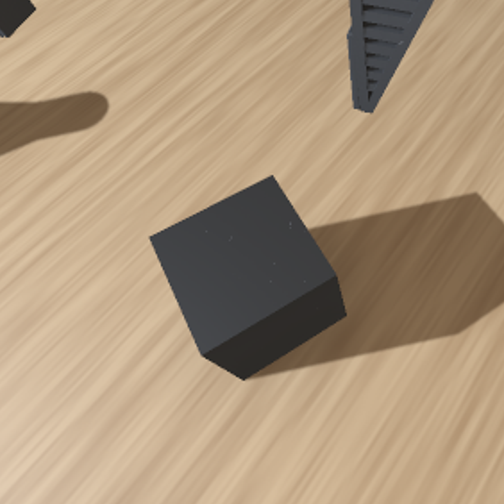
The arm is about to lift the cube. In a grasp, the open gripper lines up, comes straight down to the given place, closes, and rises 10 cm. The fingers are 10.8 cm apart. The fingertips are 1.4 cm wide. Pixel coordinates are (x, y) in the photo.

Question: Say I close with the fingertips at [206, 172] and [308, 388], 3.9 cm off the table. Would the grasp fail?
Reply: No
